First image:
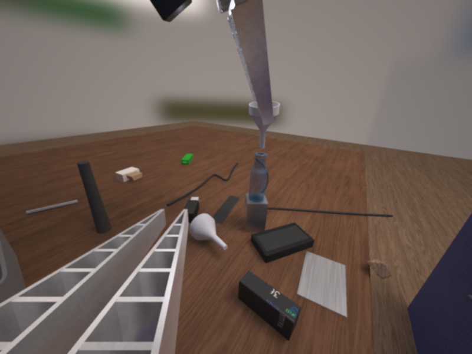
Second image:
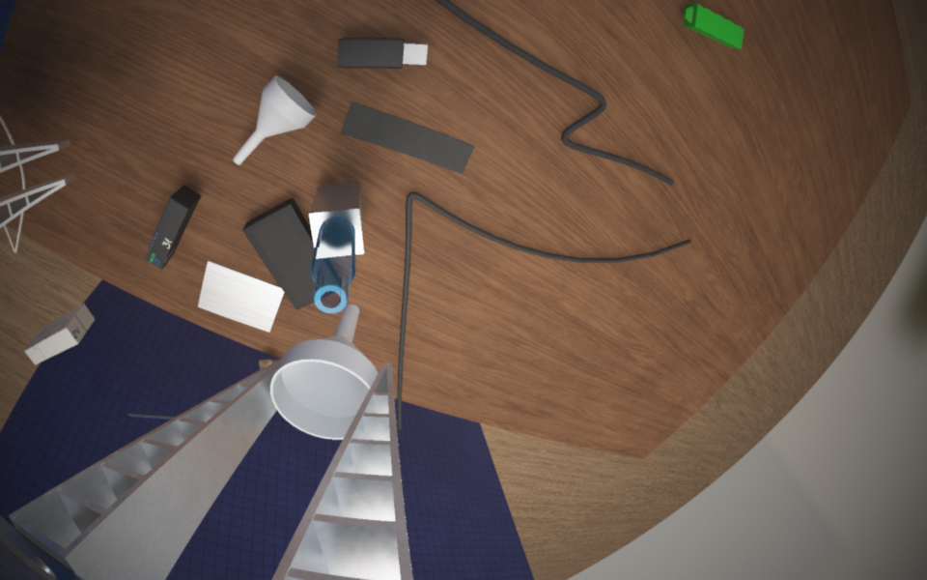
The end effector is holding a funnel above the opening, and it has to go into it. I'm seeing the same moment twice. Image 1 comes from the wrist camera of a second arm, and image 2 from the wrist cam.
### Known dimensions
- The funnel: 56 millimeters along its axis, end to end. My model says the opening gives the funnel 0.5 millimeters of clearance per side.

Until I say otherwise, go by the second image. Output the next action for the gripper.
Swing the funnel's rear end 10.6° right and 2.8° farther from the camera, pivoting on its leading end. Move the funnel 9.6 mm left and 1.1 mm closer to the camera. Then push it straight in.
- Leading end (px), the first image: [262, 147]
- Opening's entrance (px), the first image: [260, 153]
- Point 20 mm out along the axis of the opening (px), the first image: [262, 138]
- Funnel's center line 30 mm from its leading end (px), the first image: [263, 125]
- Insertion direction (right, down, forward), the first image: [-0.04, 0.91, 0.41]
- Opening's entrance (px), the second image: [330, 299]
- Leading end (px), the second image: [352, 310]
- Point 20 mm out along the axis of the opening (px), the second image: [328, 327]
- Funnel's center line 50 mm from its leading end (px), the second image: [326, 390]
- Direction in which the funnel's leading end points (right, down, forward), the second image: [-0.06, -0.49, 0.87]
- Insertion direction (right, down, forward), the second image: [-0.23, -0.55, 0.80]
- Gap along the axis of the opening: 6.1 mm
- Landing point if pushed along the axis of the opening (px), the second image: [352, 302]
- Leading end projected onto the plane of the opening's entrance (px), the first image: [261, 151]
